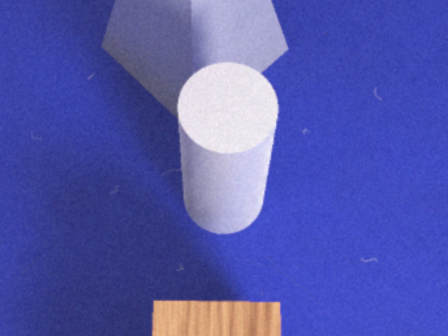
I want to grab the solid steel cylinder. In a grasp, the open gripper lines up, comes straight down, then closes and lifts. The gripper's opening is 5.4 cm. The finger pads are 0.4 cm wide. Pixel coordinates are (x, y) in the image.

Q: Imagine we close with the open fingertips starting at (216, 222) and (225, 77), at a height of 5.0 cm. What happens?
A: It's held firmly, and lifts cleanly.
